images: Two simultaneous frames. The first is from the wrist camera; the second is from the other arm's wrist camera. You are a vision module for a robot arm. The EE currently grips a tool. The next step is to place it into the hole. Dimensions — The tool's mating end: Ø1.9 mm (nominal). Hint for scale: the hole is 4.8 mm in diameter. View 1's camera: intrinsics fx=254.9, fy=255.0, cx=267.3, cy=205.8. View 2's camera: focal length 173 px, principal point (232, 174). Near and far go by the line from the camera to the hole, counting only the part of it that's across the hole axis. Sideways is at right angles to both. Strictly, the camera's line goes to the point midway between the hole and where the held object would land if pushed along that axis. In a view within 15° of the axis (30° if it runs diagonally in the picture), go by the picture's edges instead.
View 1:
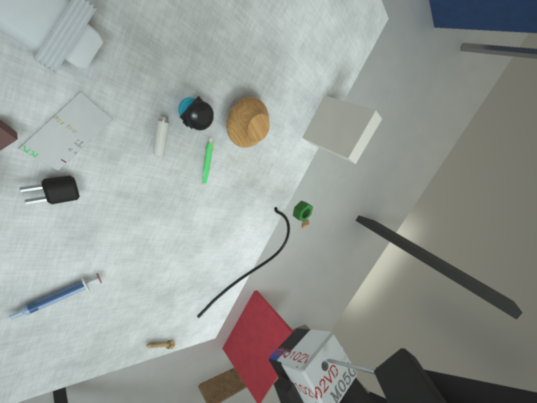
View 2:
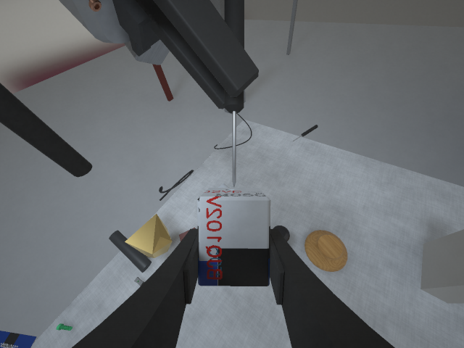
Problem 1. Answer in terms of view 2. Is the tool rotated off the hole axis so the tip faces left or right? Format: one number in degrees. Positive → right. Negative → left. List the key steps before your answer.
Tip at (234, 187)
50 mm back along its center line: (234, 84)
If it were straight, that would be at (234, 84)
The difference has a component of 0.0 px right
At about 2.07 px/mm, that's 0.0 / 2.07 = 0.0 mm
Its back end leans asin(0.0 / 50) = 0° that way
=> 0
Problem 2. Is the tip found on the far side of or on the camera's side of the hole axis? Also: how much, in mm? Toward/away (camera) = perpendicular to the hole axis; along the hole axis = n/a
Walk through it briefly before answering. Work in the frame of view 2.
View 2: tip at (234, 187), hole at (230, 189)
View 1: tip at (326, 359), hole at (325, 365)
Let g be the gap along the axis, d the offset away from view 2's camera, and s the offset to the right in view 2
s ≈ 2.0 mm
In view 2 it looks 1.3 mm out along the axis: 0.99 g + 0.15 d = 1.3
In view 1 it looks 0.3 mm out along the axis: 0.65 g - 0.6 d + 0.46 s = 0.3
Solving: g = 1.0 mm, d = 2.1 mm
=> Far side, 2.1 mm
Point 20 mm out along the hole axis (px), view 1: (353, 374)
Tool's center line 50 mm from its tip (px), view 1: (418, 382)
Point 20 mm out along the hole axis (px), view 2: (230, 148)
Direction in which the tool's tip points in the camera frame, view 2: [0.00, 1.00, 0.06]
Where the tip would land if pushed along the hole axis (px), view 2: (234, 189)
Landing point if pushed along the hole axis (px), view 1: (325, 359)
